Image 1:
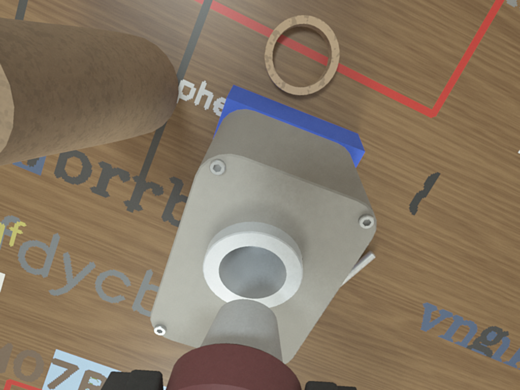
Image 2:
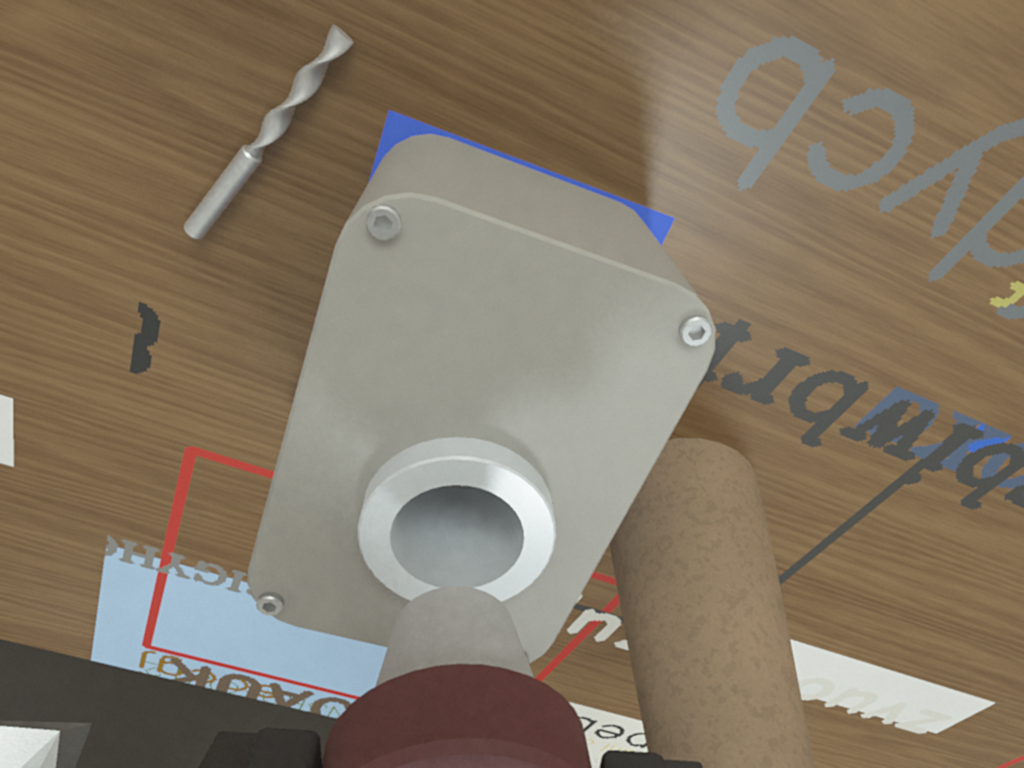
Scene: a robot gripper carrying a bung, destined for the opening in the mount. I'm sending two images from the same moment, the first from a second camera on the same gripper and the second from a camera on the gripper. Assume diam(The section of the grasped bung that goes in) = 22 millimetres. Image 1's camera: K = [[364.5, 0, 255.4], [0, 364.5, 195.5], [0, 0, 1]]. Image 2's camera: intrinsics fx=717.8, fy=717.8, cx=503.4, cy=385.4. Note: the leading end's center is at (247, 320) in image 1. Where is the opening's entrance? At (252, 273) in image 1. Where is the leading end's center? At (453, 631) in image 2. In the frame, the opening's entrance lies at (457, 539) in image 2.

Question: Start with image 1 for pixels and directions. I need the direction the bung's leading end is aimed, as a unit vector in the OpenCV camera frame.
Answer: [0.12, -0.50, 0.86]
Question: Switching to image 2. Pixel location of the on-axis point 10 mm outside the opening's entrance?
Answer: (455, 582)
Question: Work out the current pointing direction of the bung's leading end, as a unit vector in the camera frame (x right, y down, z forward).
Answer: [-0.08, -0.45, 0.89]
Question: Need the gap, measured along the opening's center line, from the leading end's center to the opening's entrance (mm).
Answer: 20 mm
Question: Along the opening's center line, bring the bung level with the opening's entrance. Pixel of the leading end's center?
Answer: (457, 539)
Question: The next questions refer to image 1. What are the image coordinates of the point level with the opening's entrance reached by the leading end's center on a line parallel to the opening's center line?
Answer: (252, 273)
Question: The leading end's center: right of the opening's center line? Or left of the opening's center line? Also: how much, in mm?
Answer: 0 mm
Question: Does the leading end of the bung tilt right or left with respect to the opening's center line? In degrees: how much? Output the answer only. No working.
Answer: Right, 2.6°
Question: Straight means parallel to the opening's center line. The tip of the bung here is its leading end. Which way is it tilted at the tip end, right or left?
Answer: right
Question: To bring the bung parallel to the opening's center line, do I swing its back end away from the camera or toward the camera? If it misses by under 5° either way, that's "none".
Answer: none
